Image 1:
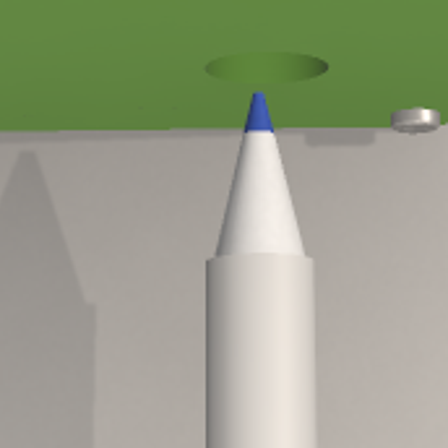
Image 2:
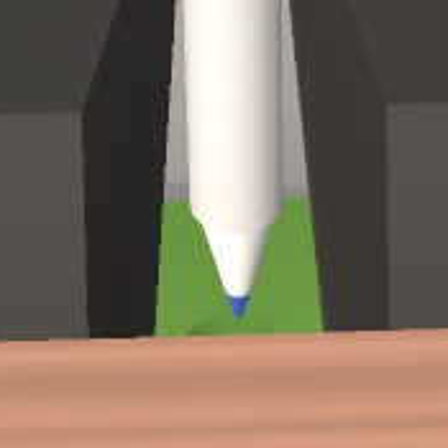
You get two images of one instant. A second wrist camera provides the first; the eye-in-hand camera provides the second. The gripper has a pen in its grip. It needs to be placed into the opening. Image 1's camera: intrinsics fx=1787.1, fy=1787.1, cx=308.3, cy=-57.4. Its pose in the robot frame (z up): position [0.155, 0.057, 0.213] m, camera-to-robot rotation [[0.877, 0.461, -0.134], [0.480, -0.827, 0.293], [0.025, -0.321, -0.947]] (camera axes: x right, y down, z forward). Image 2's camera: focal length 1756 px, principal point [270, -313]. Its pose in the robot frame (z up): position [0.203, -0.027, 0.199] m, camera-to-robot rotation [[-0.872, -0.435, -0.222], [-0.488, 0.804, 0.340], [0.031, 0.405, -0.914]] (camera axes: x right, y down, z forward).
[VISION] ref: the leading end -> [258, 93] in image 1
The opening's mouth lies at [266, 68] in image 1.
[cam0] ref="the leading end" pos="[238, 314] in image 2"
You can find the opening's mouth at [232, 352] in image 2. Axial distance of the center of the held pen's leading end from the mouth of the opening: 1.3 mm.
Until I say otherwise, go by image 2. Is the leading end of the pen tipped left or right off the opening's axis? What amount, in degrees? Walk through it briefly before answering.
Leading end at [238, 314]
30 mm back along its center line: [234, 83]
If it were straight, that would be at [234, 83]
The difference has a component of 0.0 px right
At about 10.09 px/mm, that's 0.0 / 10.09 = 0.0 mm
Its back end leans asin(0.0 / 30) = 0° that way
Answer: 0 degrees
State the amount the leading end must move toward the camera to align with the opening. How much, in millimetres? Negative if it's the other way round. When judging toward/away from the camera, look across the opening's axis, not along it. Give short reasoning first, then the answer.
Image 2: leading end at [238, 314], opening at [232, 352]
Image 1: leading end at [258, 93], opening at [266, 68]
Let g be the gap along the axis, d the offset away from image 2's camera, and s the offset to the right in image 2
s ≈ 0.8 mm
In image 2 it looks 3.8 mm out along the axis: 0.71 g + 0.7 d = 3.8
In image 1 it looks 2.3 mm out along the axis: 0.97 g + 0.25 d = 2.3
Solving: g = 1.3 mm, d = 4.1 mm
Answer: 4.1
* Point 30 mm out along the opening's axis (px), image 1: [270, 418]
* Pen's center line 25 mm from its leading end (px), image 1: [260, 377]
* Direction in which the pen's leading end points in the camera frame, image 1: [-0.02, -0.95, 0.32]
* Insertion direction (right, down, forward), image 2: [0.01, 0.91, 0.41]
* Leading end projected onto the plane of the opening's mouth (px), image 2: [238, 323]
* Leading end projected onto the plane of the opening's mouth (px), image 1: [258, 79]
